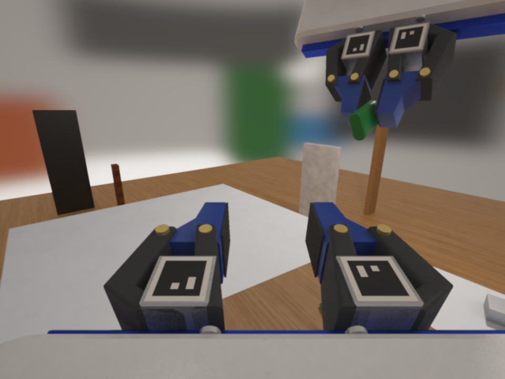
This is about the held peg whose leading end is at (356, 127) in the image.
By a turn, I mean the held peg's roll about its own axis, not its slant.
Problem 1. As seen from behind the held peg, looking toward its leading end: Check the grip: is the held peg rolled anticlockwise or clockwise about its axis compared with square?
Clockwise
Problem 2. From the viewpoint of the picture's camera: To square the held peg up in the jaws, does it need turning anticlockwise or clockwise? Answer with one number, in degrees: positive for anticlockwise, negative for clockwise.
-18
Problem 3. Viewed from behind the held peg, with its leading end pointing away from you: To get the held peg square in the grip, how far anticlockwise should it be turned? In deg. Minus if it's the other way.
18
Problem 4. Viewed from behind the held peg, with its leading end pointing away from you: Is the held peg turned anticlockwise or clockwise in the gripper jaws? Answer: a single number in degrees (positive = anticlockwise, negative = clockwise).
-18
